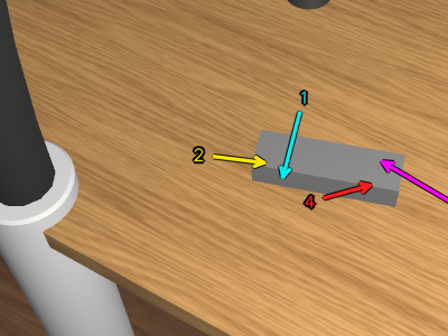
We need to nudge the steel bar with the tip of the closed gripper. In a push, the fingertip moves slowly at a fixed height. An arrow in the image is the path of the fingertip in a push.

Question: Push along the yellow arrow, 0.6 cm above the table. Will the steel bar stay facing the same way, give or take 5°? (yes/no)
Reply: yes
